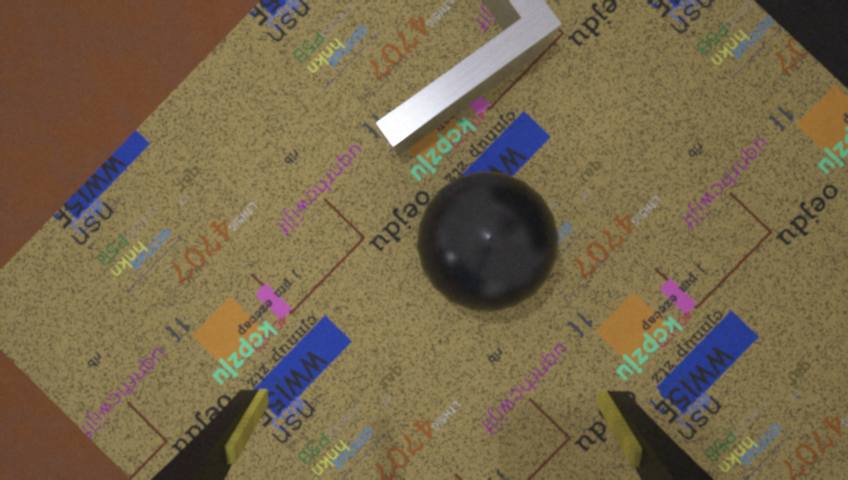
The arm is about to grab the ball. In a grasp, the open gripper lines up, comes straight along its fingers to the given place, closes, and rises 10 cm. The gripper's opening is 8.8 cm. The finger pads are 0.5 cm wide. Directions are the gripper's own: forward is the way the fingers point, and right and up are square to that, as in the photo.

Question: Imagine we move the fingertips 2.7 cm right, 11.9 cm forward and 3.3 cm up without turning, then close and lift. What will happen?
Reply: It slips out of the fingers as they lift.
